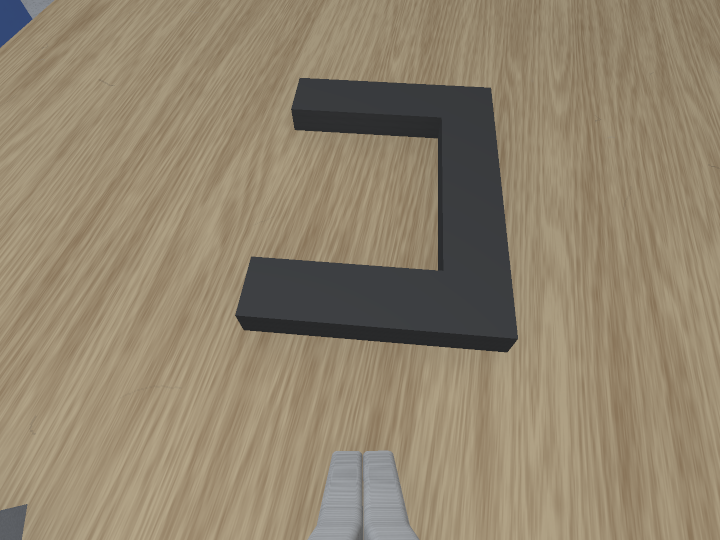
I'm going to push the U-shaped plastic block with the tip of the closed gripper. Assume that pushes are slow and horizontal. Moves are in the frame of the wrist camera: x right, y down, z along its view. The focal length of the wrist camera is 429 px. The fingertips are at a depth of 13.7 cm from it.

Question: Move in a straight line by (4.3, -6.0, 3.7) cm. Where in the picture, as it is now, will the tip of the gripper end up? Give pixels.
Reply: (467, 276)

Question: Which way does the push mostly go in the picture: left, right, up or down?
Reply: up

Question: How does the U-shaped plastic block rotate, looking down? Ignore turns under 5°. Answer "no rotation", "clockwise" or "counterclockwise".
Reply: counterclockwise

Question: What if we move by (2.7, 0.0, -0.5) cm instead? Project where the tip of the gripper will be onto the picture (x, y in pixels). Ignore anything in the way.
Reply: (451, 475)

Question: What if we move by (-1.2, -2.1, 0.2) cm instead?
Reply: (326, 399)
